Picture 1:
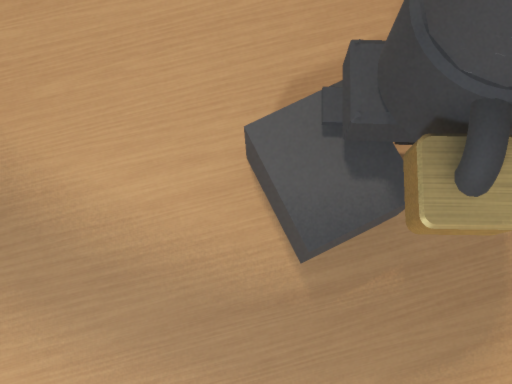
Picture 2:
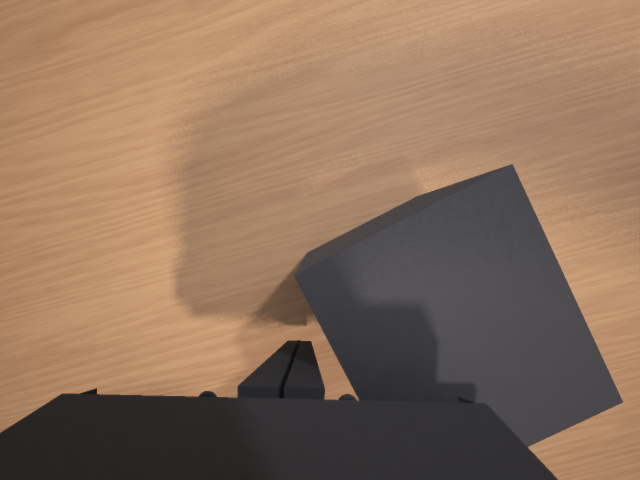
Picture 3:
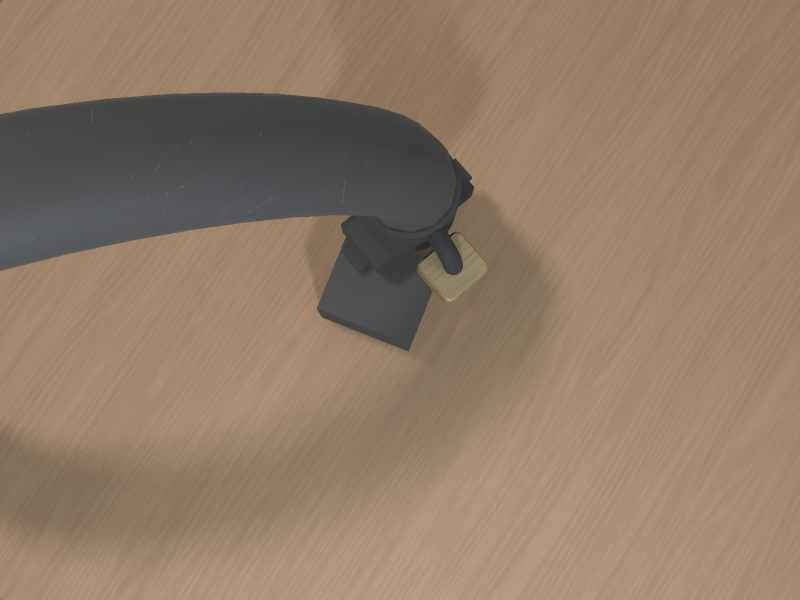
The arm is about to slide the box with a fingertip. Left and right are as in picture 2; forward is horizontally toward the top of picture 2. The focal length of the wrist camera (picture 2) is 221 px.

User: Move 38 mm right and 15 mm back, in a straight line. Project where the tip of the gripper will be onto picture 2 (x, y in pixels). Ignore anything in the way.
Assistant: (375, 373)

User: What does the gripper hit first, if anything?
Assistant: The box
